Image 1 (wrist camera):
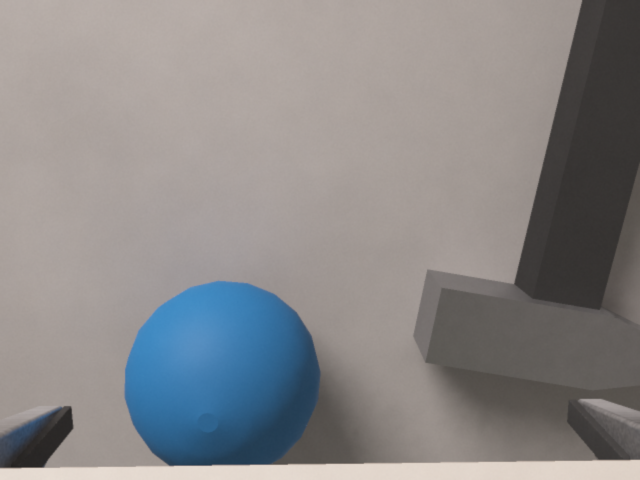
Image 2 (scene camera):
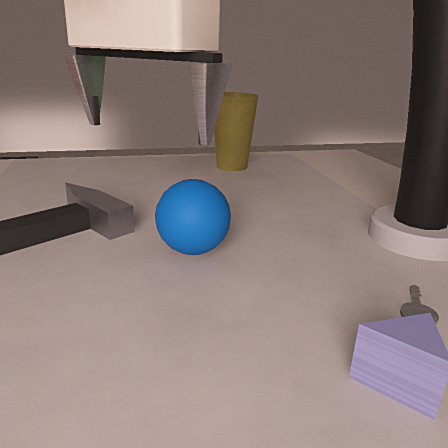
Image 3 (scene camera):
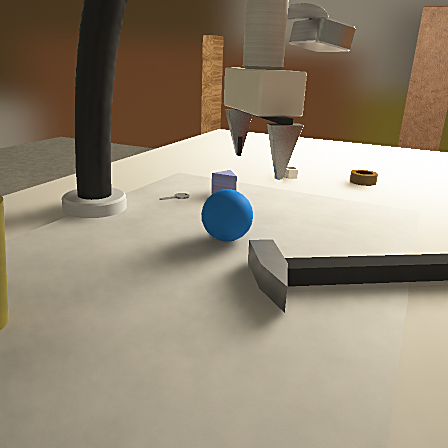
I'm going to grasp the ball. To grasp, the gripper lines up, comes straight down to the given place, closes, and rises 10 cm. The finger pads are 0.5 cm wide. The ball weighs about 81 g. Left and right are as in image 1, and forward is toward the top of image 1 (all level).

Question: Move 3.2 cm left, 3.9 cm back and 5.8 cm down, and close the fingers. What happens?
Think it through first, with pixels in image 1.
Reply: Open fingertips: [53, 447] and [386, 442]
Their height above the table: 4.3 cm
Way in: clear.
The fingers overlap it by 1.7 cm from their tips.
They meet a corner or a slope.
That's too steep for friction to hold.
Answer: It slips out of the fingers as they lift.
